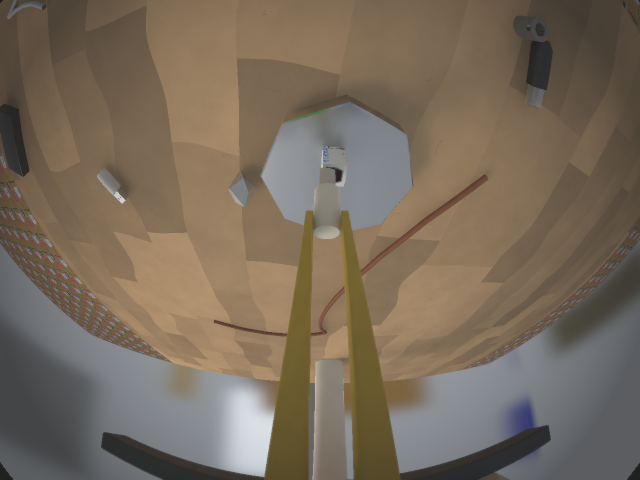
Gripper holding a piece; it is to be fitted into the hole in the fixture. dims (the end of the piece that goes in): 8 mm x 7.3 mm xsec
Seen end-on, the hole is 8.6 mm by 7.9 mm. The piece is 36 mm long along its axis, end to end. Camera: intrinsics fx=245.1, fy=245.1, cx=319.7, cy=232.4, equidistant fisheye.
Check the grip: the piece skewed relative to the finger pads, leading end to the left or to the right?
right

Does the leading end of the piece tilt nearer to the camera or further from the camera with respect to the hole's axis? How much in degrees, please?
9° nearer

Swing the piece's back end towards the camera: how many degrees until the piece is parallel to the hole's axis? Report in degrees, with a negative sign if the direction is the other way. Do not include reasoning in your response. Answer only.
9

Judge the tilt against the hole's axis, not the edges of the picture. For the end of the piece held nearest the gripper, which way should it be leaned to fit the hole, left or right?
right

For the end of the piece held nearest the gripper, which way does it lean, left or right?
left

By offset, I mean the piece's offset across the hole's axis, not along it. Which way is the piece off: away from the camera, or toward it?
toward

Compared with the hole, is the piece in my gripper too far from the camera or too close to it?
It's too close to the camera.

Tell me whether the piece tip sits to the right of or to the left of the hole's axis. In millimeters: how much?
3.2 mm left

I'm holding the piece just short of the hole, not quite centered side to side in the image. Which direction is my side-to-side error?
Leftward.
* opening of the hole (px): (334, 175)
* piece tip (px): (327, 173)
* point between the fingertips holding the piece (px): (326, 218)
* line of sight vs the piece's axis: 41°
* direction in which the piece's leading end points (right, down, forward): [0.03, -0.82, 0.58]

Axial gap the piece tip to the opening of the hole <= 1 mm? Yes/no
yes
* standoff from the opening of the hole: 0.9 mm
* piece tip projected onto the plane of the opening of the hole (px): (327, 172)
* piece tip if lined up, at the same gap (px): (334, 176)
